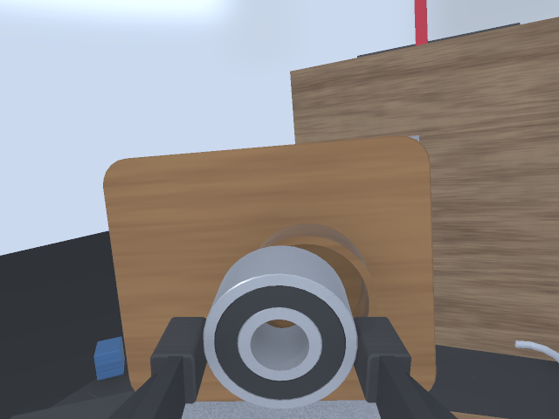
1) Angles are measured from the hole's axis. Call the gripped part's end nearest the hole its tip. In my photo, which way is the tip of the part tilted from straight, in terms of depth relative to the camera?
Toward the camera

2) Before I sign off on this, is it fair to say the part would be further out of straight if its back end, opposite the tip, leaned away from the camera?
Yes

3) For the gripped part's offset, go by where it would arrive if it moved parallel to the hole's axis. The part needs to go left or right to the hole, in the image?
Right

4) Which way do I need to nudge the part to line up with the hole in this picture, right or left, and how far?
Right, 7.1 mm

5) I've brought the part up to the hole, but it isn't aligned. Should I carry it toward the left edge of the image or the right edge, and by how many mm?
The right edge, 7.1 mm

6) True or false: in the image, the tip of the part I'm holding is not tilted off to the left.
False

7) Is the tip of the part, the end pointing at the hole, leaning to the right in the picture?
No

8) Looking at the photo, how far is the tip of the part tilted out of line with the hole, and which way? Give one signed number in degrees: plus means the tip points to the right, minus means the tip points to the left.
-5°

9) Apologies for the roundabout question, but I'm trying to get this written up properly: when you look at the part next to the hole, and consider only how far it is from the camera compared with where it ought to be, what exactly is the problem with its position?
It's too close to the camera

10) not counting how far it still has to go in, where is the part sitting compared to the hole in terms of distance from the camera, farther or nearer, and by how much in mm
nearer, 1.1 mm

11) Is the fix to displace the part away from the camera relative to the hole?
Yes
